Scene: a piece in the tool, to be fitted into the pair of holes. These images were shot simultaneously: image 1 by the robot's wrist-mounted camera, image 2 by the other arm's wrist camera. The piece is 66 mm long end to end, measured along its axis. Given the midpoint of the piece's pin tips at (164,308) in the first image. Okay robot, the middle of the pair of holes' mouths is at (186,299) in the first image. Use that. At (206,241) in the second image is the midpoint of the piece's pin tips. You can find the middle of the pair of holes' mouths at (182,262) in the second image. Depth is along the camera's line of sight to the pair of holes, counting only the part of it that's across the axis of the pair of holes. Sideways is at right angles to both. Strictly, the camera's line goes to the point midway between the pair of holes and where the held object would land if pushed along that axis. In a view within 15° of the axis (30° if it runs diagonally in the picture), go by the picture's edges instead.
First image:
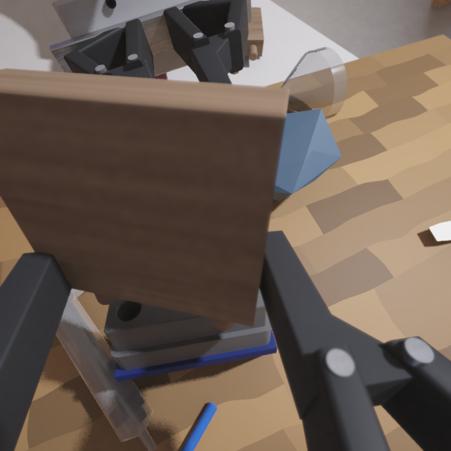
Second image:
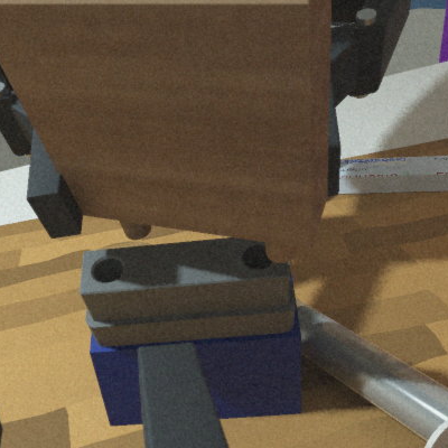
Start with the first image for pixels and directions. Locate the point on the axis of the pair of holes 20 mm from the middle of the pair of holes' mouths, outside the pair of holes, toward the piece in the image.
(176,261)
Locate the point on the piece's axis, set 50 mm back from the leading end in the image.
(134,170)
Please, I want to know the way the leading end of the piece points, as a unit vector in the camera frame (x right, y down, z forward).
[-0.02, 0.77, 0.64]
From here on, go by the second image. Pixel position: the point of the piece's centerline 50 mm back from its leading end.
(160,66)
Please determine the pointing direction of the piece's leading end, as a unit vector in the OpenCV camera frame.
[0.19, 0.51, 0.84]
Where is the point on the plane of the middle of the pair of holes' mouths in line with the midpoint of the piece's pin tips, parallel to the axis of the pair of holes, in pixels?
(207,248)
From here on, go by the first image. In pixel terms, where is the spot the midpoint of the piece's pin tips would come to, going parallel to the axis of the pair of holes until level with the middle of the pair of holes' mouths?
(166,313)
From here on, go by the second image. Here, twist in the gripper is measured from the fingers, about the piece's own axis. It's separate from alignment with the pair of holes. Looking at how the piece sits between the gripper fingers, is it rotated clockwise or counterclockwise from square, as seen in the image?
Clockwise
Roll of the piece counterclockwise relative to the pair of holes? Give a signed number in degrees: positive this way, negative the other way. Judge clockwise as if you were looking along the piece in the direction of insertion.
-21
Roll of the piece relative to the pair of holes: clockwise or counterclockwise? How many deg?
clockwise, 21 deg
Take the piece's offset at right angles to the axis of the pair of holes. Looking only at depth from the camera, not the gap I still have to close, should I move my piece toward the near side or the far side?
Toward the near side.
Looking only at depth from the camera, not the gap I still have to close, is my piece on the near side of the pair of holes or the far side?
It's on the far side.
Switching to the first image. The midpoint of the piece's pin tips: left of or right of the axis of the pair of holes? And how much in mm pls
left, 7.6 mm
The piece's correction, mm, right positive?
7.6 mm
